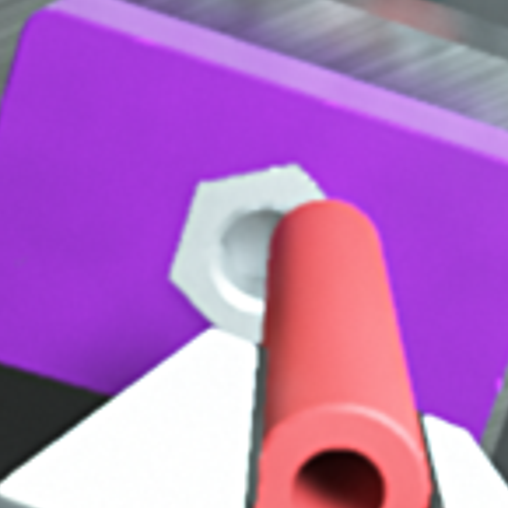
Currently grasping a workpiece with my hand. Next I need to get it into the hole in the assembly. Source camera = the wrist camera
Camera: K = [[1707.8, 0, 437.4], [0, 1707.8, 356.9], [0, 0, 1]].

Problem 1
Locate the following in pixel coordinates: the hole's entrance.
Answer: (266, 257)
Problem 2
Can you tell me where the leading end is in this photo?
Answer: (324, 254)
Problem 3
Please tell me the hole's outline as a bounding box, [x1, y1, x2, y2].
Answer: [217, 210, 313, 304]
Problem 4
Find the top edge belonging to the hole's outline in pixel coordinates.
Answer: (264, 210)
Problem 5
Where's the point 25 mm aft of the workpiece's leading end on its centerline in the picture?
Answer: (327, 300)
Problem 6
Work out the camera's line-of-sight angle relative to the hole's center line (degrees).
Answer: 13
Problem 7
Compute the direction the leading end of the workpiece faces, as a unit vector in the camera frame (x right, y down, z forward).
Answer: [-0.08, -0.28, 0.96]
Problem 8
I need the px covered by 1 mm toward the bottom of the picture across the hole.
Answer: 6.2
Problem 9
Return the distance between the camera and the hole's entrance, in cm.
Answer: 27.2 cm
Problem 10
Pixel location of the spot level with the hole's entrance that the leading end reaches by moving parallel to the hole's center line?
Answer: (320, 193)
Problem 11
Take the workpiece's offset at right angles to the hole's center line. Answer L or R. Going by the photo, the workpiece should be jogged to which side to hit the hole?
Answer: L
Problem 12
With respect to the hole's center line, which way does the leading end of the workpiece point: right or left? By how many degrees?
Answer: 0 degrees
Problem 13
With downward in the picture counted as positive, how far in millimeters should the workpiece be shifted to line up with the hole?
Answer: +10.1 mm
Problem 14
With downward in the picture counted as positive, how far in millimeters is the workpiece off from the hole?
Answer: -10.1 mm
